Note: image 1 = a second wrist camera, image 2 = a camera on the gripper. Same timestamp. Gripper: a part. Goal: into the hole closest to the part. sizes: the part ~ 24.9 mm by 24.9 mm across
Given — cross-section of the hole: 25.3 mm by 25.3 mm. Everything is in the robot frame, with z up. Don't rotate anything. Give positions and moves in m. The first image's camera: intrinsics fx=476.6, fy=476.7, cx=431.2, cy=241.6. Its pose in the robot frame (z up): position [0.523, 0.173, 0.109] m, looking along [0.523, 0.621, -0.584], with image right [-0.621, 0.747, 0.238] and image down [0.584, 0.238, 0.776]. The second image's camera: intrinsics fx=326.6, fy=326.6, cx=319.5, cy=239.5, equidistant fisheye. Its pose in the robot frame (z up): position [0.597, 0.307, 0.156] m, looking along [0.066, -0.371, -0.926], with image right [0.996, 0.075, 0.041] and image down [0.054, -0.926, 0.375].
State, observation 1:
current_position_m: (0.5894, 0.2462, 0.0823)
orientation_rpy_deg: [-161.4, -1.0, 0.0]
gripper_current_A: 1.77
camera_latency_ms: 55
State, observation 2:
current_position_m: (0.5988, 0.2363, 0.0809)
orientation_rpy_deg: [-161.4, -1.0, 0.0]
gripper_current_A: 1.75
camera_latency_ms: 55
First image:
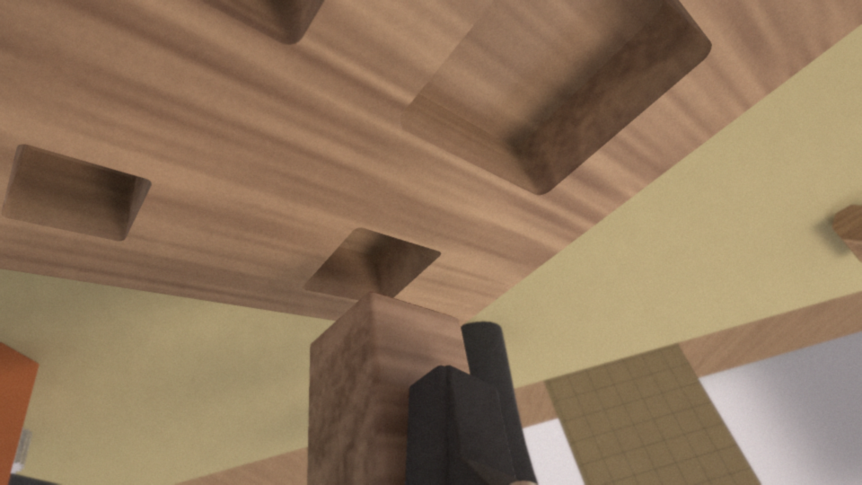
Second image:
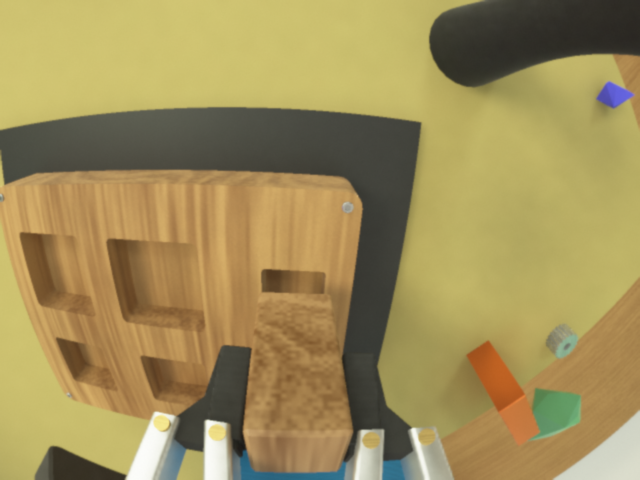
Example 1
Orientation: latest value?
[-161.4, -1.0, 0.0]

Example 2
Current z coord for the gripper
0.0809

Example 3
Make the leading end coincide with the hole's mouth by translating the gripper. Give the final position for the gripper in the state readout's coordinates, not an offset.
(0.5977, 0.2355, 0.0657)

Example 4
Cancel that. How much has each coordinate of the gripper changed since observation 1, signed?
(0.0094, -0.0099, -0.0014)

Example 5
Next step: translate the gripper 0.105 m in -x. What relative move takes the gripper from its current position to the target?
(-0.1050, 0.0000, 0.0000)
